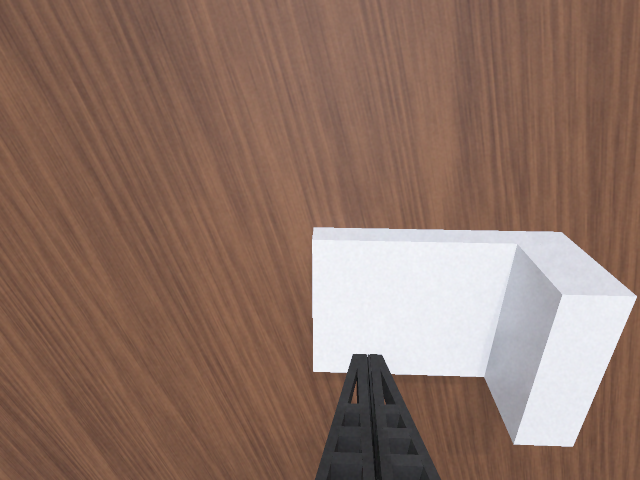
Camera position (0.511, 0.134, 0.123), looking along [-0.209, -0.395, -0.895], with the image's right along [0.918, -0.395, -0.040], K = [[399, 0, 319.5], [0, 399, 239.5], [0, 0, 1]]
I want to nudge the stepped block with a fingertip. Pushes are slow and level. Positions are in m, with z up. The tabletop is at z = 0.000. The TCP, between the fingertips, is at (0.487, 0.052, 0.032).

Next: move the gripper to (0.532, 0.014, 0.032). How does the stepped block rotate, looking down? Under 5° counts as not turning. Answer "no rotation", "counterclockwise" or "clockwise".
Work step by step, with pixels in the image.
The push goes from (366, 359) to (545, 407).
In the image, it goes mostly right.
The center of mass is at (470, 320). Projected to the push's height, it's at (491, 362).
The push's line passes below the center of mass.
Pushing right, below the center of mass, turns it counterclockwise.
Answer: counterclockwise
